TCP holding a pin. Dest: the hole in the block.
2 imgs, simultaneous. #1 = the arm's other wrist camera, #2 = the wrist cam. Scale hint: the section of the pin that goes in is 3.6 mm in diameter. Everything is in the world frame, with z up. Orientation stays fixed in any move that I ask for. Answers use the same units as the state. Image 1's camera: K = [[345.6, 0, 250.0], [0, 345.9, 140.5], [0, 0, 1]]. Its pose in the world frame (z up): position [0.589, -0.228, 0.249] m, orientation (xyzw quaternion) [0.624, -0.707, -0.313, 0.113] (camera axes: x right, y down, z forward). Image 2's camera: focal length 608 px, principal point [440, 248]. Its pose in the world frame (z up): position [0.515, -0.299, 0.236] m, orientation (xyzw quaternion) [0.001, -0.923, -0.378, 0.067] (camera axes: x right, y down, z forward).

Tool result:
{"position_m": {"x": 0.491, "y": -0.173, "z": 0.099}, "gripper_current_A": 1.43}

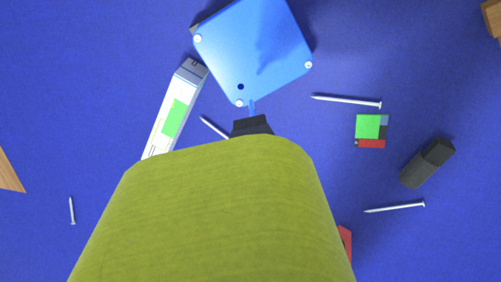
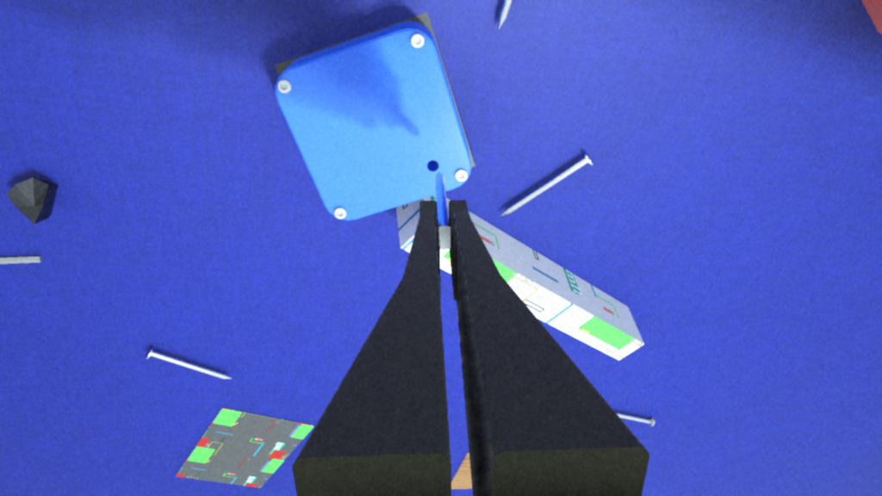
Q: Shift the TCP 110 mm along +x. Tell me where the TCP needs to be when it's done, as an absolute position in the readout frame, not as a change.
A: {"x": 0.601, "y": -0.173, "z": 0.099}

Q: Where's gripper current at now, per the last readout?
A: 1.43 A
